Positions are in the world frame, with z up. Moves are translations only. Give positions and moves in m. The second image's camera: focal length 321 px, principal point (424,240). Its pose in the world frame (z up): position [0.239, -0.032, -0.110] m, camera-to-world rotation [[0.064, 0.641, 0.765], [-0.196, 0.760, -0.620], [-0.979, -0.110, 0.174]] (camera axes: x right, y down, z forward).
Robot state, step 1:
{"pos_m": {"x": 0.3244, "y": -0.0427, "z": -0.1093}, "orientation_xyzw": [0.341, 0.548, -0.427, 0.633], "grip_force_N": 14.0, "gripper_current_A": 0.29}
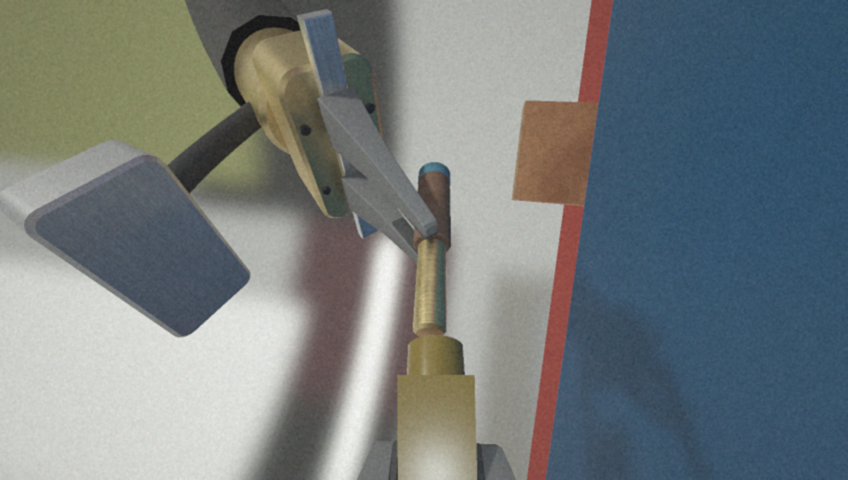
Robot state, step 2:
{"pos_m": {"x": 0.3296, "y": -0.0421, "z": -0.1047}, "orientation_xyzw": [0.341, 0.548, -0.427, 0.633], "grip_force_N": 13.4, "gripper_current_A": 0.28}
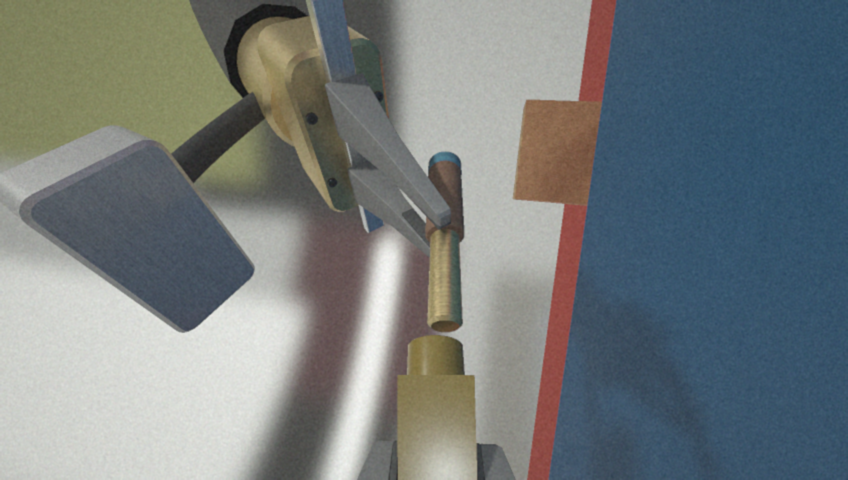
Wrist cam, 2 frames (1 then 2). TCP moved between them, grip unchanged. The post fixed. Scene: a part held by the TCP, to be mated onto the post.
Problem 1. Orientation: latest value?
[0.341, 0.548, -0.427, 0.633]
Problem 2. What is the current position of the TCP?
{"x": 0.3296, "y": -0.0421, "z": -0.1047}
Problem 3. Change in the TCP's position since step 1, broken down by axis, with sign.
{"x": 0.0052, "y": 0.0006, "z": 0.0046}
